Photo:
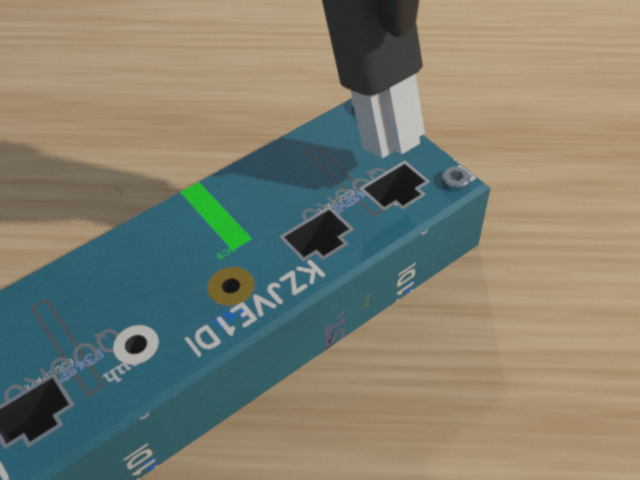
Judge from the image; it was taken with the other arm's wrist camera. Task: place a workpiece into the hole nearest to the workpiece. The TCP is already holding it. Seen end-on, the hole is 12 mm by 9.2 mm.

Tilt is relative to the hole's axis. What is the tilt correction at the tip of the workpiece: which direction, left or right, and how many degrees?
Left, 12°

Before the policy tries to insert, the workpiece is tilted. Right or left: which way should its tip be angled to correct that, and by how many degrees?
Left, 12 degrees

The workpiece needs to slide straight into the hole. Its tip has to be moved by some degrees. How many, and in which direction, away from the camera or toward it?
14 degrees, away from the camera.

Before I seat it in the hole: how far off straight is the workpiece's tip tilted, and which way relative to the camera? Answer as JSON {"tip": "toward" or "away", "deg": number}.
{"tip": "toward", "deg": 14}

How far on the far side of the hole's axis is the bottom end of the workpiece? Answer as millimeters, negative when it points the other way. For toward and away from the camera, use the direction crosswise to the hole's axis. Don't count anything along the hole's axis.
3

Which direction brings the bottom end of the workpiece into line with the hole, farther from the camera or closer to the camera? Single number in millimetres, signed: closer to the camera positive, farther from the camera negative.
3

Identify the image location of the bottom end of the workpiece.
(393, 142)

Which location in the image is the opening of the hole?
(394, 185)

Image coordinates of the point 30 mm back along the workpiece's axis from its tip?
(368, 4)

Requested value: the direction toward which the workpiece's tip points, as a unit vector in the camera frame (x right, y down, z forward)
[0.22, 0.79, 0.57]

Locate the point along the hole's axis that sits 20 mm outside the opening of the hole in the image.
(399, 116)

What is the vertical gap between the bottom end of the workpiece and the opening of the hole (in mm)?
10 mm

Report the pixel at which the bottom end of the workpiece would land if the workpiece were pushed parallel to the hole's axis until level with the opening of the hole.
(391, 174)

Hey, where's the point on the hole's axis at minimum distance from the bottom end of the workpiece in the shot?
(396, 152)
